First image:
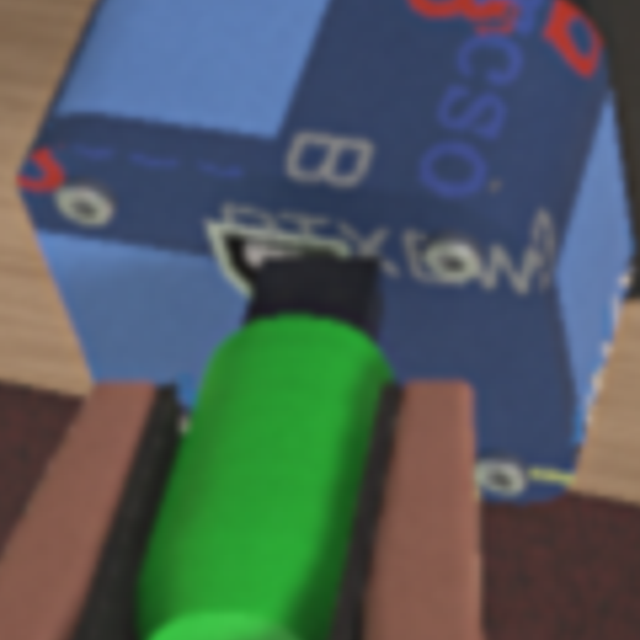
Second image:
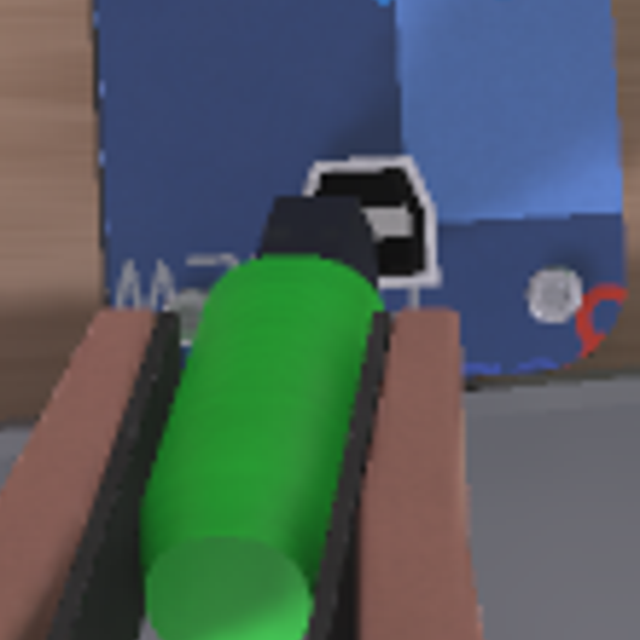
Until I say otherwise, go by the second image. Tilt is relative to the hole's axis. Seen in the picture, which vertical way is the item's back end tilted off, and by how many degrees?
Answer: Down, 27.5°
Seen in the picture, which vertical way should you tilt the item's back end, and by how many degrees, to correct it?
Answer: Up, 27.5°
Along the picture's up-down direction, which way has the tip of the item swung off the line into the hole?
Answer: Upward
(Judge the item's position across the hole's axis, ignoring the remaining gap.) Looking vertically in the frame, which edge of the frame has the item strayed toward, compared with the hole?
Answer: The bottom edge
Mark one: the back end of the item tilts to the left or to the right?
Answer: left
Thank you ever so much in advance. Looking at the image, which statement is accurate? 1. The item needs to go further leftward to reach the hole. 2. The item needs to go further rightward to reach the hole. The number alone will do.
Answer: 2
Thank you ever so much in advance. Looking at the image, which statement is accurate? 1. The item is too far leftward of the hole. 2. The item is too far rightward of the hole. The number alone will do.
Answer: 1
